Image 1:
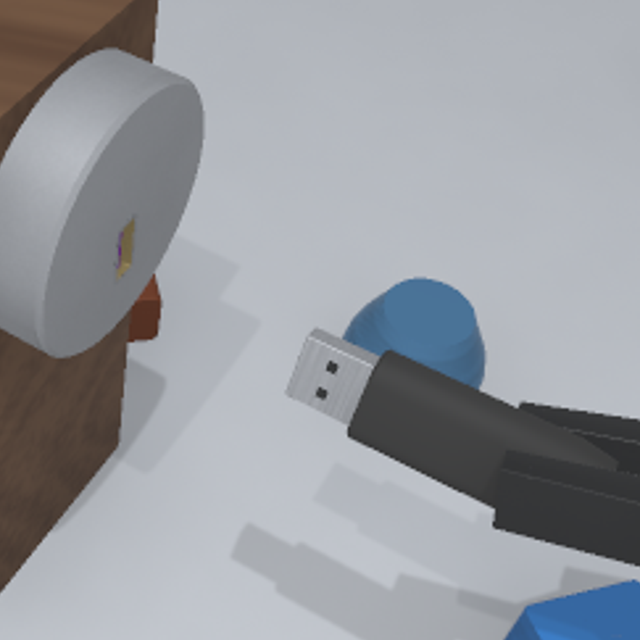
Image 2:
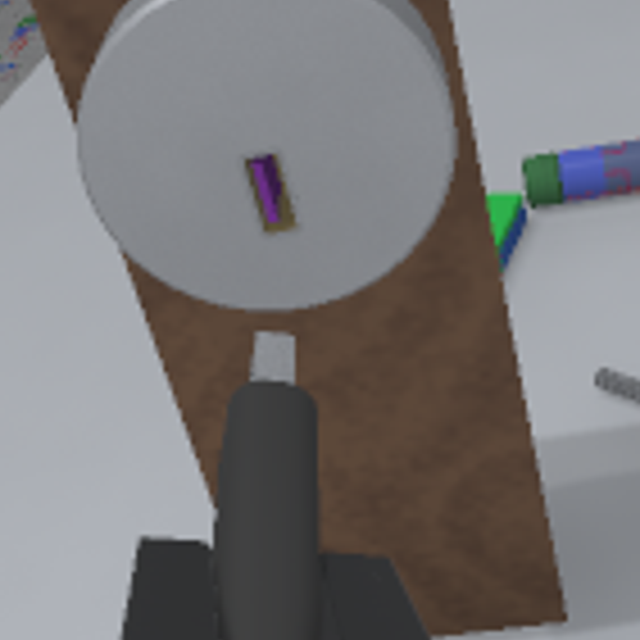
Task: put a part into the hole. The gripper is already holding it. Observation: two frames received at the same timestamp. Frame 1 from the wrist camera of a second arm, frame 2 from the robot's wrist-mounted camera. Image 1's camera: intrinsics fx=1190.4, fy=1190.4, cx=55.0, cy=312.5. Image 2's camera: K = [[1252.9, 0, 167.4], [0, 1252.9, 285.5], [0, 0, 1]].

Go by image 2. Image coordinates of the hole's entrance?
[271, 194]
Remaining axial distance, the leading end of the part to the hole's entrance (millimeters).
35.2 mm
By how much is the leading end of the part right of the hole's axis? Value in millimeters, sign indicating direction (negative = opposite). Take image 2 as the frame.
1.8
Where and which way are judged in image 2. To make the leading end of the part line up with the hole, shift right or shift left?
Left
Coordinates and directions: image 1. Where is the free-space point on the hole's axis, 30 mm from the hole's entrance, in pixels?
[277, 325]
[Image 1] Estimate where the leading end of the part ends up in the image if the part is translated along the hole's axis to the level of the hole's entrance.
[123, 271]
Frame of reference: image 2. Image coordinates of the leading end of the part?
[269, 373]
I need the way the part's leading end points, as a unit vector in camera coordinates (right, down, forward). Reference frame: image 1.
[-0.84, -0.42, 0.35]
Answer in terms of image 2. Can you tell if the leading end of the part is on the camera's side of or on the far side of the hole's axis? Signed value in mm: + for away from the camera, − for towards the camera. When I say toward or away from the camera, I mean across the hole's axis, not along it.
5.4
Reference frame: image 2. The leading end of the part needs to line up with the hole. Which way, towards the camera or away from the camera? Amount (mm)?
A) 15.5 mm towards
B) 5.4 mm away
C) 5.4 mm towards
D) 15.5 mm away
C
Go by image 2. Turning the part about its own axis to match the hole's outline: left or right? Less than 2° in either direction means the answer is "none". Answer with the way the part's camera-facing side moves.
Left
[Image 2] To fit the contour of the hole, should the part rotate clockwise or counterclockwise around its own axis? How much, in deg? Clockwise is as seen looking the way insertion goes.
22° counterclockwise
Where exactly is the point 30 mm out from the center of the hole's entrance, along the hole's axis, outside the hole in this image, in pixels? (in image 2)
[259, 310]
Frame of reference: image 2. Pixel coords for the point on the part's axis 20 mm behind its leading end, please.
[265, 483]
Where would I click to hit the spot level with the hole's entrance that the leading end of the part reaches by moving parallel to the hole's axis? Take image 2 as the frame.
[281, 228]
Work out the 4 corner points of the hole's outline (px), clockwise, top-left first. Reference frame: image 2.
[243, 159], [276, 152], [298, 228], [265, 235]
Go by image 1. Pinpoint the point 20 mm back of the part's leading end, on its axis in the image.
[412, 414]
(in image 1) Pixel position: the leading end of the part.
[300, 360]
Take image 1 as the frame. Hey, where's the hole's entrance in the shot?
[125, 249]
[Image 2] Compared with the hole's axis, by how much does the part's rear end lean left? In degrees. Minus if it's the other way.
-2
